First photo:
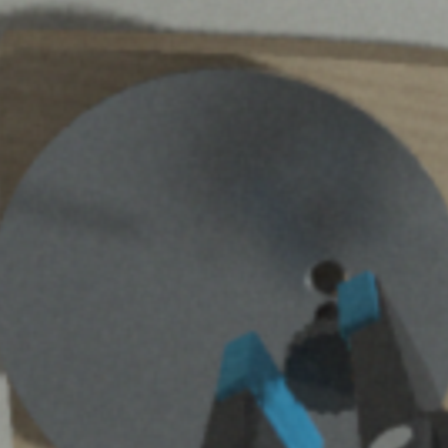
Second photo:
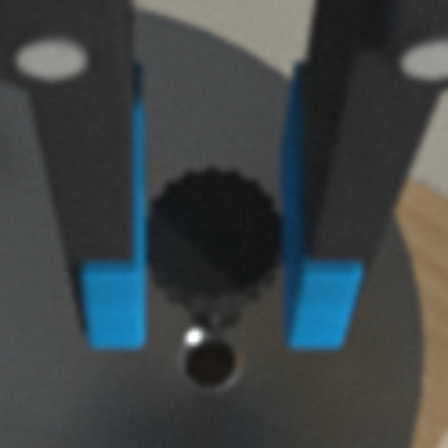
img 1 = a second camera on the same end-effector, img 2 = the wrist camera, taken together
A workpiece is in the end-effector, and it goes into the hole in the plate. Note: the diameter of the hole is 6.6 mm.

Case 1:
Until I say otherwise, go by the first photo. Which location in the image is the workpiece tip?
(330, 316)
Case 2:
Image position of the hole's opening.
(327, 278)
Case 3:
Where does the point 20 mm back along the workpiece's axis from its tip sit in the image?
(329, 366)
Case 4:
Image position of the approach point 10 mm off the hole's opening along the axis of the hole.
(328, 297)
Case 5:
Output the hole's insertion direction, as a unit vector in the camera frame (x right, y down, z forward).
[-0.08, -0.36, 0.93]
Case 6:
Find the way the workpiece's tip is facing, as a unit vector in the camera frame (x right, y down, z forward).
[-0.04, -0.38, 0.92]
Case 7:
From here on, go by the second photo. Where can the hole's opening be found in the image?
(210, 359)
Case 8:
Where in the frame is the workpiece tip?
(215, 310)
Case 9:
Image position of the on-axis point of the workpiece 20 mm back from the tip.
(213, 243)
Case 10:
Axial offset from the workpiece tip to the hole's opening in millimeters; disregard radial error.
18.5 mm
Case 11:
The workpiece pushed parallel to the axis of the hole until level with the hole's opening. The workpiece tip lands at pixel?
(210, 362)
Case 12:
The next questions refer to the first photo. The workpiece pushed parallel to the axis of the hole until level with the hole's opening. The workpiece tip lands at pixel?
(328, 279)
